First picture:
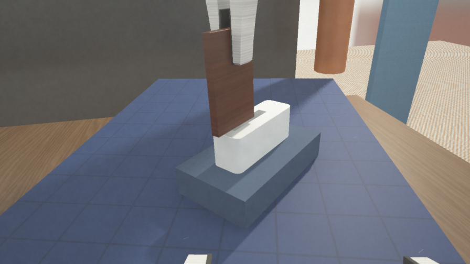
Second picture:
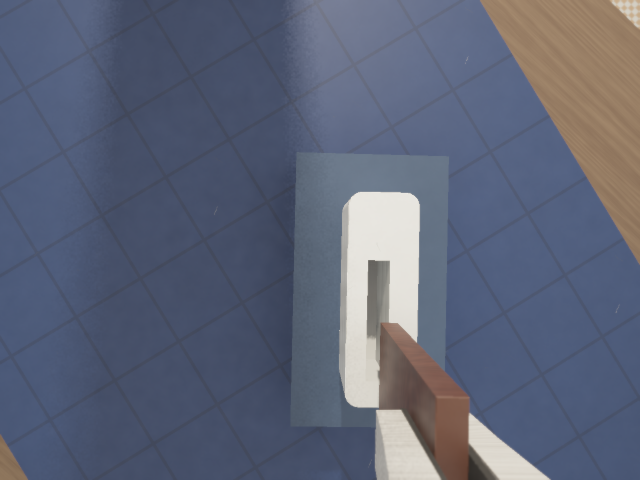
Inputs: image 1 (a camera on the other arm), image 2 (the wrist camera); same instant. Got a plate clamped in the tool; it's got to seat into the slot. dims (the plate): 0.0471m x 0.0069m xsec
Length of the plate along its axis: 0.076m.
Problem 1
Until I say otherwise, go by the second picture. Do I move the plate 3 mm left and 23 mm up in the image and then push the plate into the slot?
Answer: Yes. It's already straight, so go ahead.
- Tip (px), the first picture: (234, 125)
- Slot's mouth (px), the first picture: (247, 119)
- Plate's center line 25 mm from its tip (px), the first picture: (232, 96)
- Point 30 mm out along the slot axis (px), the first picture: (247, 87)
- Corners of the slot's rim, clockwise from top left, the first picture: (225, 128), (258, 109), (266, 111), (234, 131)
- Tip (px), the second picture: (387, 382)
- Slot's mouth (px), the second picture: (377, 320)
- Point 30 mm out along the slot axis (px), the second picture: (393, 338)
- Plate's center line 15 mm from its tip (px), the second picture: (394, 396)
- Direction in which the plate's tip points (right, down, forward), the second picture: [0.00, 0.01, 1.00]
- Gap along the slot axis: 4 mm
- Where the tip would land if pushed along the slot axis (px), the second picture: (385, 378)
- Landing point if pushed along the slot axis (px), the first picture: (234, 130)
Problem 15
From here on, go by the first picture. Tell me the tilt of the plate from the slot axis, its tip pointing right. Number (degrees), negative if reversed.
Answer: +1
